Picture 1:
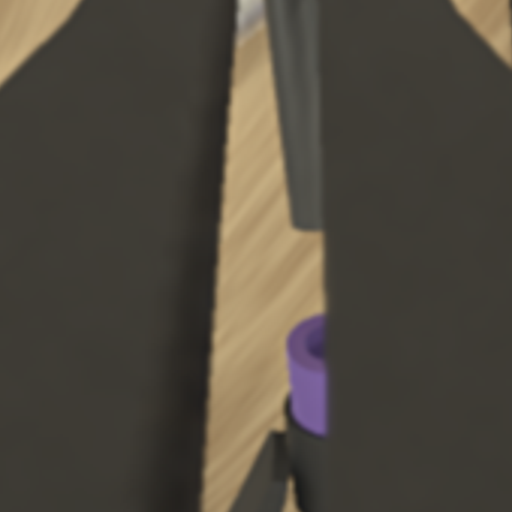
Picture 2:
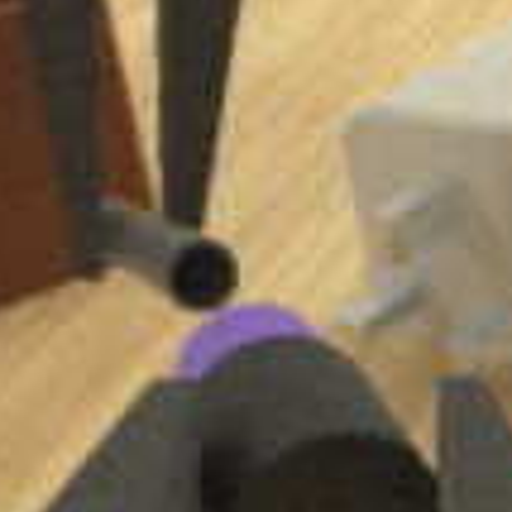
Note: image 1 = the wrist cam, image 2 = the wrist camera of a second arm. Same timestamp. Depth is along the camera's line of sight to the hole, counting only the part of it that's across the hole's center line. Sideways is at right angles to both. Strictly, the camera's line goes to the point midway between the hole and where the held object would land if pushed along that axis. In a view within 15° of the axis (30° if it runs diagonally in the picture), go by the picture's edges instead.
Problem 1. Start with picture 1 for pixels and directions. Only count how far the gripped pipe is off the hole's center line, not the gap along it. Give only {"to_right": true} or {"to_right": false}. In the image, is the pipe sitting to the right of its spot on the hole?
{"to_right": false}
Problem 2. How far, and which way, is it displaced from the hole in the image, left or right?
1.0 mm left
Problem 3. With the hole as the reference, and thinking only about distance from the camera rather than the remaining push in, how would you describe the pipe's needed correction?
Further from the camera
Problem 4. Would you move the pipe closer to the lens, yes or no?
No
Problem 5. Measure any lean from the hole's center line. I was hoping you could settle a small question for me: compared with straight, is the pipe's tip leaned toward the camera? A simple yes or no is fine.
Yes
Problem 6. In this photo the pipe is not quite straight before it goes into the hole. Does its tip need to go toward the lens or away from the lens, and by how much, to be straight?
Away from the lens, 11°
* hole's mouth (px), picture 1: (336, 341)
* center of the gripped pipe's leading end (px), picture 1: (320, 220)
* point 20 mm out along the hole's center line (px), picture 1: (328, 236)
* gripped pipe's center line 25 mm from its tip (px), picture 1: (300, 48)
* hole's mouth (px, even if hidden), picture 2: (251, 377)
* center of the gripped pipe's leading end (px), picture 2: (202, 275)
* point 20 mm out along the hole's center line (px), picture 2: (218, 313)
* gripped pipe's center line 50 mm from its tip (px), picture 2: (133, 239)
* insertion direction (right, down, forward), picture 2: [0.24, 0.39, -0.89]
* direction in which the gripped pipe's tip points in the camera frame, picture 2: [0.28, 0.20, -0.94]
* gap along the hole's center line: 24.8 mm
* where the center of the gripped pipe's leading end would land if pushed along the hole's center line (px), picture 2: (242, 350)
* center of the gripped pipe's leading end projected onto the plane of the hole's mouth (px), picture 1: (331, 353)
